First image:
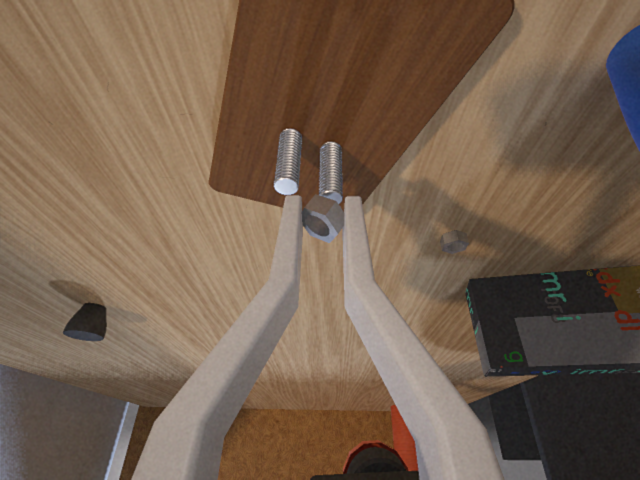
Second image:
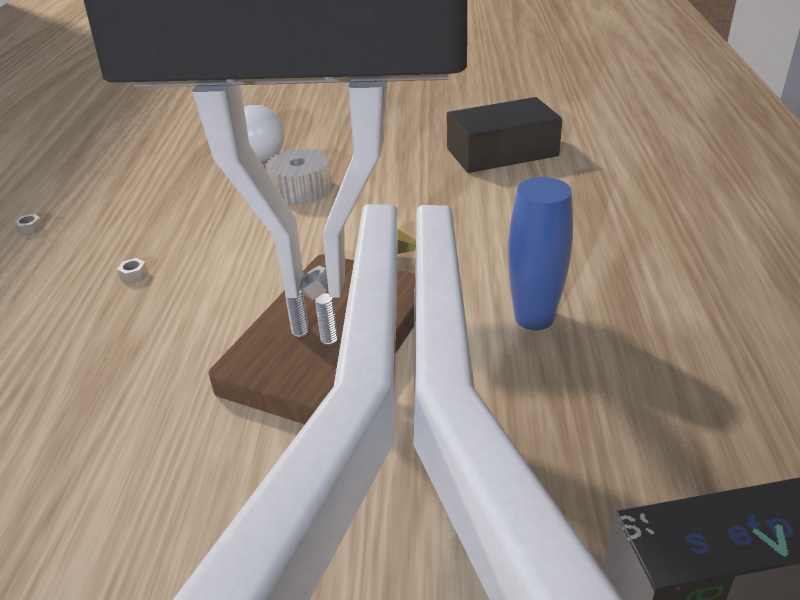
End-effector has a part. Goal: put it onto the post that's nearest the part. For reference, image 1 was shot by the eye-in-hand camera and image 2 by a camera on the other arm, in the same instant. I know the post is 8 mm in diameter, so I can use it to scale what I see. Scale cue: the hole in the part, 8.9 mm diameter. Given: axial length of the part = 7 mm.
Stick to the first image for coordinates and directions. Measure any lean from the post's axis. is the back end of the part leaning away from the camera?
no
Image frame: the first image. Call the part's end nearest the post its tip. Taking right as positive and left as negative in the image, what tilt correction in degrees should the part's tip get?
-30.1°
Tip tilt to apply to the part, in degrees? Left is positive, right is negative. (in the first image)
+30.1°
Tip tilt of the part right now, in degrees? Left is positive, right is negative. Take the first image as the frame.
-30.1°
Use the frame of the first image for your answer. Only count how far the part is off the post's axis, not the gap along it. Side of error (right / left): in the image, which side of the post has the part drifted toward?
Left
